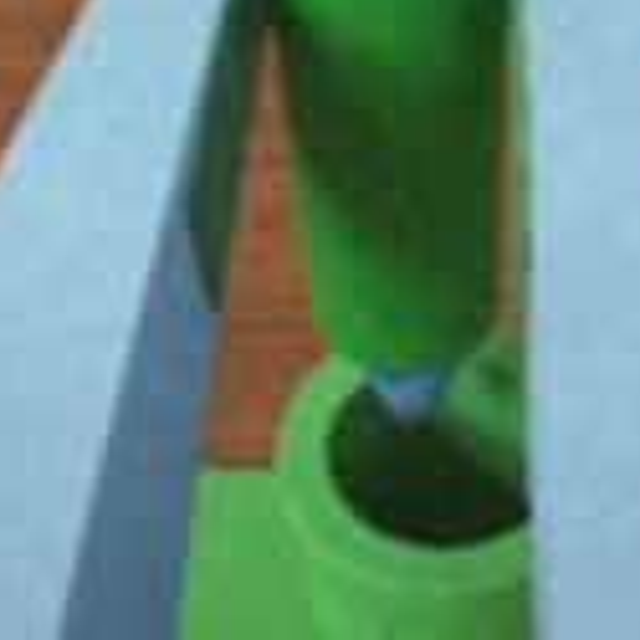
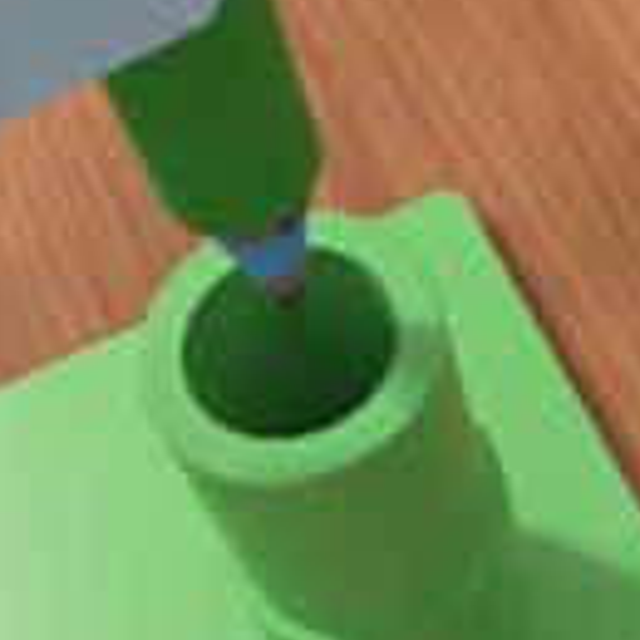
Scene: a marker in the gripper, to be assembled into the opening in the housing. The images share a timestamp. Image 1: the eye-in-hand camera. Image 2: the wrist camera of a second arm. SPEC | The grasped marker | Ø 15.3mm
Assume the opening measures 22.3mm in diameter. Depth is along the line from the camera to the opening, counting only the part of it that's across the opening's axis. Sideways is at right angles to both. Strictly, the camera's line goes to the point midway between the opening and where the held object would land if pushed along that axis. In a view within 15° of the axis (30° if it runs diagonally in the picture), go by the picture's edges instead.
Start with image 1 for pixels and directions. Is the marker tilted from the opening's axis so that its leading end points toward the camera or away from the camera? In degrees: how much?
0 degrees

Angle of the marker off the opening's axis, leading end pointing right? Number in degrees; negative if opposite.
0

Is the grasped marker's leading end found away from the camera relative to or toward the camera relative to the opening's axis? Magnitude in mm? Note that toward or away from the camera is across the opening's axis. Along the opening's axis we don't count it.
Away, 2 mm

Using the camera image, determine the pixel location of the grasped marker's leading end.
(415, 428)

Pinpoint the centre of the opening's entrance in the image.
(445, 448)

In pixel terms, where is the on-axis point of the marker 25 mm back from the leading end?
(406, 293)

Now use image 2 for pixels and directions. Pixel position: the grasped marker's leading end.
(295, 305)

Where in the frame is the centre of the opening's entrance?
(289, 339)

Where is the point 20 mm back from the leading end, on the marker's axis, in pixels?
(249, 193)

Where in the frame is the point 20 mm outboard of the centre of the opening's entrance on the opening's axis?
(242, 230)

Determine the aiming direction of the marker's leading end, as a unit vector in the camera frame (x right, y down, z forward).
[0.13, 0.56, 0.82]

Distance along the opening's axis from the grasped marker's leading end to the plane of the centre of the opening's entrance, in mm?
1 mm

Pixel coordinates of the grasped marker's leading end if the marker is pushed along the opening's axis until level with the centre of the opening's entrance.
(298, 311)

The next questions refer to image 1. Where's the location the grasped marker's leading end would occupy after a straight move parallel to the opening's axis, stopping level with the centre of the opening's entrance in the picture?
(415, 433)
